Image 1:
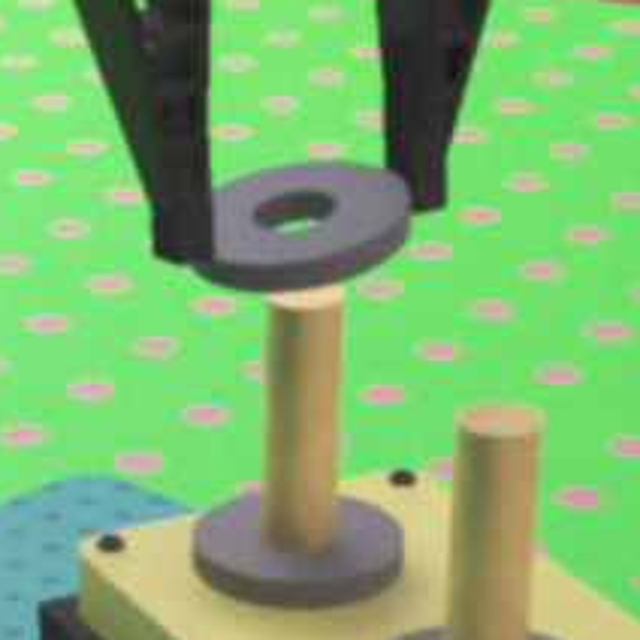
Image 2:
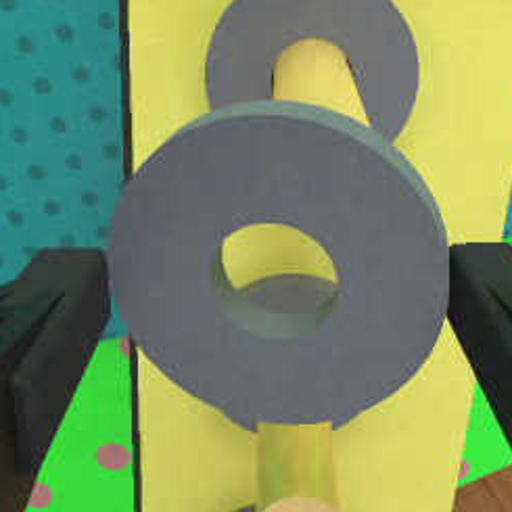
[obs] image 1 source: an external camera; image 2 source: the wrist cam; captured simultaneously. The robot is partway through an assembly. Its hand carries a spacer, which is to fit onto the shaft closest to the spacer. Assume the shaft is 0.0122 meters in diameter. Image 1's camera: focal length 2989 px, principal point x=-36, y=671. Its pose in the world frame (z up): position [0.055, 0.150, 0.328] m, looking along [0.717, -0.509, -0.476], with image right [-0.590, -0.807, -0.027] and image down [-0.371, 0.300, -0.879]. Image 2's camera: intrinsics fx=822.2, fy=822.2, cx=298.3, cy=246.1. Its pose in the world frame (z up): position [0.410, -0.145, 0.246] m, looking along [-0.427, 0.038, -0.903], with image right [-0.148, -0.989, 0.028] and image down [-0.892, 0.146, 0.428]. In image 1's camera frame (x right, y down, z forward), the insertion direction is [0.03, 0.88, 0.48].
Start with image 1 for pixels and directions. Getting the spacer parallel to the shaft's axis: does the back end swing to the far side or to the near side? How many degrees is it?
6 degrees to the far side

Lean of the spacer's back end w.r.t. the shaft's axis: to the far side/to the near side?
Near side

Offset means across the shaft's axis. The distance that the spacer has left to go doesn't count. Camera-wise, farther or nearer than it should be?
Nearer

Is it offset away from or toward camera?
Toward

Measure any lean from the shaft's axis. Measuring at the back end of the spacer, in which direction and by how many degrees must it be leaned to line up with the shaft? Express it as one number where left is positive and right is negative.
-9°

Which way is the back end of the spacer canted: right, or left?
It's canted left.
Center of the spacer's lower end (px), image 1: x=299, y=241
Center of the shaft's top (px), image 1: x=305, y=293
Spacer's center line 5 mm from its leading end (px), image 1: x=294, y=211
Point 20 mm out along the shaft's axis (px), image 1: x=308, y=170
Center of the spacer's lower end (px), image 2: x=282, y=259
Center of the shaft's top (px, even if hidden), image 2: x=327, y=168
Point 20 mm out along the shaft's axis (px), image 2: x=341, y=243
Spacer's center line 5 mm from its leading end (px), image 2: x=273, y=282
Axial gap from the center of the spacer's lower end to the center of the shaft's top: 11.5 mm
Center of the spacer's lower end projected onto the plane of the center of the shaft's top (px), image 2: x=281, y=216
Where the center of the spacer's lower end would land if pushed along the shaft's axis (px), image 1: x=297, y=312

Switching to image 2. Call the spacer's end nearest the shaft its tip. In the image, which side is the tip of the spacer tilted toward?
Right

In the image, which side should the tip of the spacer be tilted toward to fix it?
Left
